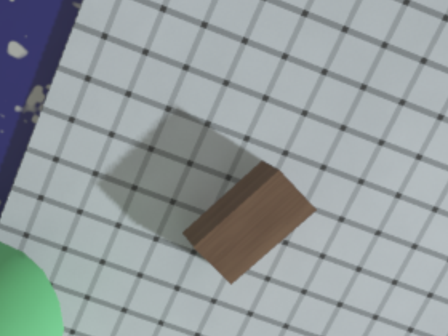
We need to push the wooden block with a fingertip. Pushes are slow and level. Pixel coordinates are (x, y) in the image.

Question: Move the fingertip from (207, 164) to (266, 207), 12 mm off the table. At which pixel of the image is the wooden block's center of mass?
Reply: (246, 221)

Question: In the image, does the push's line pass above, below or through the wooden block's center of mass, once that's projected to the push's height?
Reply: Above it

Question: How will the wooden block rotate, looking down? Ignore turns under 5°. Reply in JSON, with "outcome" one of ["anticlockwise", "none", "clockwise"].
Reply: {"outcome": "clockwise"}
